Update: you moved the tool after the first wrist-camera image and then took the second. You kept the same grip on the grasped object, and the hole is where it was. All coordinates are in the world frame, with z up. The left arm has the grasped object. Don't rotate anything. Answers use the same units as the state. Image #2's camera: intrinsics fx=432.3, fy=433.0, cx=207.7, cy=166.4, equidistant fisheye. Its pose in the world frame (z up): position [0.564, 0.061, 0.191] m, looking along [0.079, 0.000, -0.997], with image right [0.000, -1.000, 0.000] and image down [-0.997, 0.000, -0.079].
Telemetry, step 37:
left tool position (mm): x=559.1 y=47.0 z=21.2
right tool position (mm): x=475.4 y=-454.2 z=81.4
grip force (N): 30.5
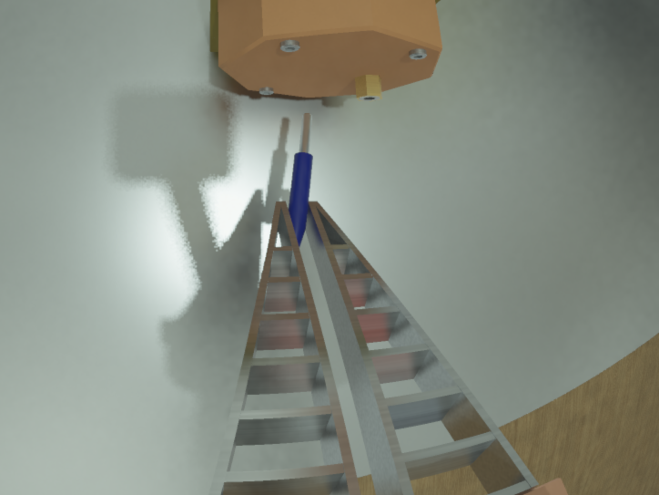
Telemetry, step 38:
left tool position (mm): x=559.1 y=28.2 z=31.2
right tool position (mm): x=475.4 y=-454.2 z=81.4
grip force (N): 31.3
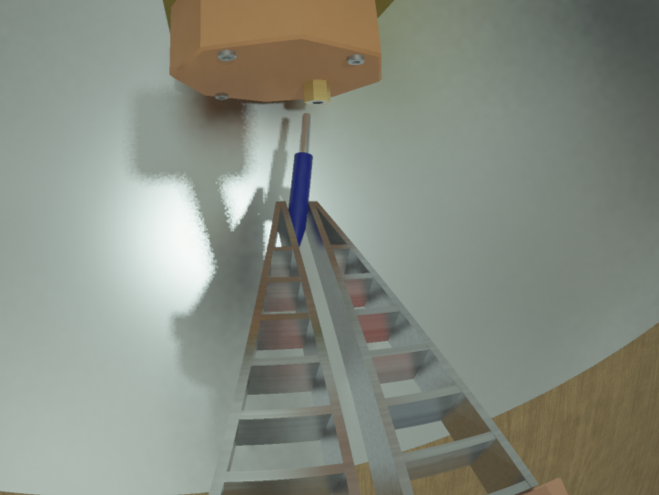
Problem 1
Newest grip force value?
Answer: 31.3 N
